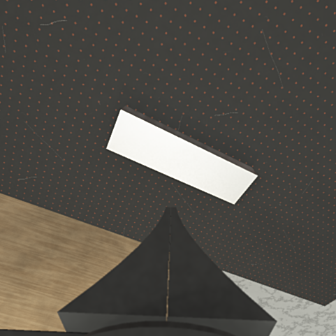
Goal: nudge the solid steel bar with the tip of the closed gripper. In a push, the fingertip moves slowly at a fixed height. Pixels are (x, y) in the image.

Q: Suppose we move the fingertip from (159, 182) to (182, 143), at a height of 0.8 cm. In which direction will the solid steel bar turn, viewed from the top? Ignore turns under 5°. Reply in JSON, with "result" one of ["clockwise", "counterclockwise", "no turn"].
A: {"result": "clockwise"}
